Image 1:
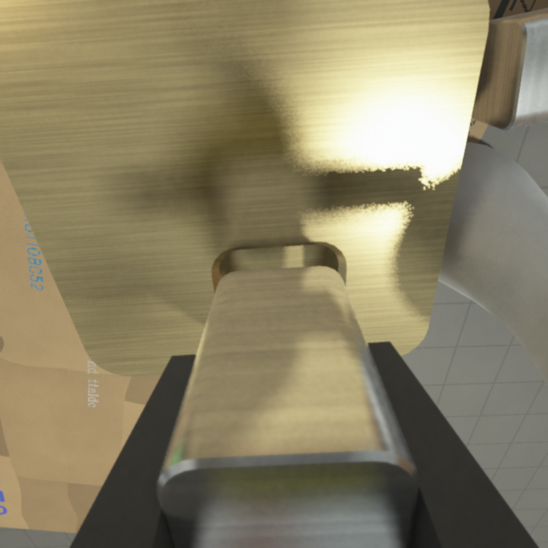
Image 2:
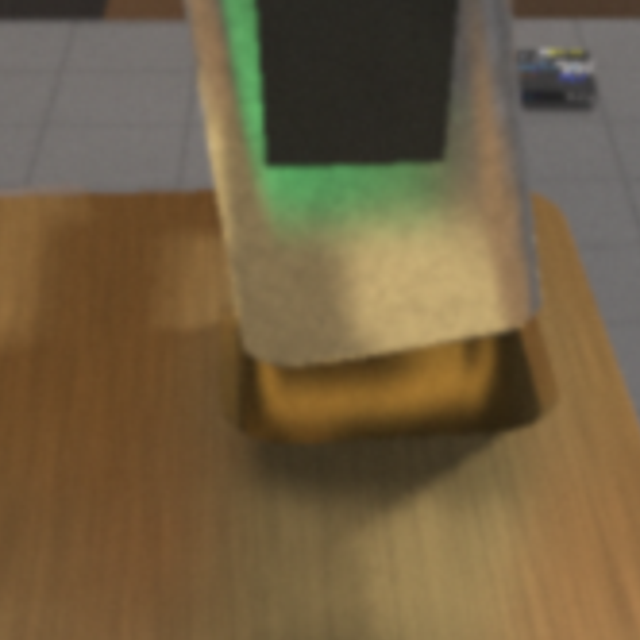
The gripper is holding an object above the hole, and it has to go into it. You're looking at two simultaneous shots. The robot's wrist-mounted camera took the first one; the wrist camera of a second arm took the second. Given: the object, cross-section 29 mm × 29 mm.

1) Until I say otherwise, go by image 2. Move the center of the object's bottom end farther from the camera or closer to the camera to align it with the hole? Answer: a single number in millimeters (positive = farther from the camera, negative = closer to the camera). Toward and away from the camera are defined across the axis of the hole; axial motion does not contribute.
0.1
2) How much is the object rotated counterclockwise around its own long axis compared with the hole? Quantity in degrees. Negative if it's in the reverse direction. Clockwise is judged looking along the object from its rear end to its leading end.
0
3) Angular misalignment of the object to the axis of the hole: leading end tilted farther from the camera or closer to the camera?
farther
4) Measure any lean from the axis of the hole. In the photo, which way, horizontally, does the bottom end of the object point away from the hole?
Right
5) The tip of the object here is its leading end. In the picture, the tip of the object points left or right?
right
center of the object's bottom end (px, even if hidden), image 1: [282, 322]
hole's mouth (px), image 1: [281, 301]
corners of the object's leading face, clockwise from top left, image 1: [217, 273], [340, 266], [339, 366], [231, 371]
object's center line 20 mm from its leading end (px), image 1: [284, 378]
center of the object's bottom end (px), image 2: [386, 279]
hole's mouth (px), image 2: [384, 351]
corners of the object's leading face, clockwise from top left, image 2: [246, 235], [504, 197], [541, 328], [252, 373]
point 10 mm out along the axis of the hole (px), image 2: [384, 263]
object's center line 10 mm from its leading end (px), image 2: [374, 191]
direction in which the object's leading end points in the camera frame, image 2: [0.09, 0.91, 0.41]
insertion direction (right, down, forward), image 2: [-0.04, 0.93, 0.37]
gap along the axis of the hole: 8.3 mm
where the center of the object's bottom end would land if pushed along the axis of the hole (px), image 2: [386, 351]
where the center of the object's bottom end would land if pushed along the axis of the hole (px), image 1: [280, 302]
